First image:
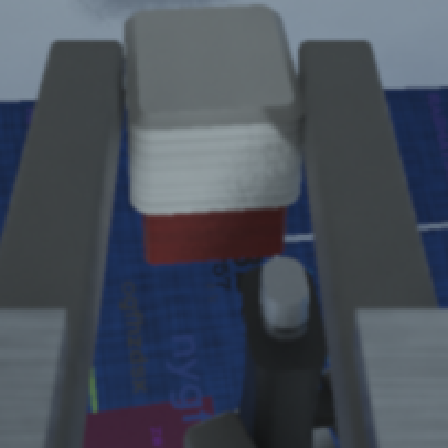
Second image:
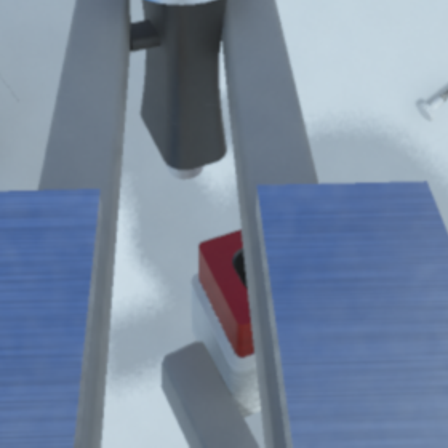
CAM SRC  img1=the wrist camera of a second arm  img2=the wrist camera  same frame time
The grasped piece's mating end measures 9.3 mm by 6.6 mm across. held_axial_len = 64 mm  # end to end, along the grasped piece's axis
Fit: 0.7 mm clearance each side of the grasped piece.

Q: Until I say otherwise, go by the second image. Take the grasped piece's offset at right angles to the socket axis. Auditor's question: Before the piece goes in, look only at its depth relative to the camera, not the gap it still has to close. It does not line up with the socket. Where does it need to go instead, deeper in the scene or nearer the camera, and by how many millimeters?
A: Nearer the camera, 1.9 mm

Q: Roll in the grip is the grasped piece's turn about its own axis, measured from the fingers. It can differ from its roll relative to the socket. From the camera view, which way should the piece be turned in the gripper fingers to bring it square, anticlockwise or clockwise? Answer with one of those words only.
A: clockwise

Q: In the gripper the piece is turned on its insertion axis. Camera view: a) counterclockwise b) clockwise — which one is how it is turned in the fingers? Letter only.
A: a

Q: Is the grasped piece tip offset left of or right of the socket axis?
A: Left

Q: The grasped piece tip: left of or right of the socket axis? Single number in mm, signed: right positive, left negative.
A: -14.6

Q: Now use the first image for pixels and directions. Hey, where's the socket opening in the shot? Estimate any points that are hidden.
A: [208, 202]

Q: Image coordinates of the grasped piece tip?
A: [285, 280]

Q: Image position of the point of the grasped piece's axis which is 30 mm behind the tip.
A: [277, 413]

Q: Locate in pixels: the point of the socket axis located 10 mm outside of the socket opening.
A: [207, 256]

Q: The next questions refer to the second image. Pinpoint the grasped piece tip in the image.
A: [182, 162]

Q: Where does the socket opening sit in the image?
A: [258, 268]

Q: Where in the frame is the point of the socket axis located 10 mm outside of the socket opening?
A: [259, 229]

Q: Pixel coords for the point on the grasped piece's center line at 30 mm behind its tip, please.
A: [181, 25]

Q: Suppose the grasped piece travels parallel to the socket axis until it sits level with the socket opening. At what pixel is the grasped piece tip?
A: [183, 258]

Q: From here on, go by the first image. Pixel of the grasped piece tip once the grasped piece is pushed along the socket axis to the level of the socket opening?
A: [292, 157]
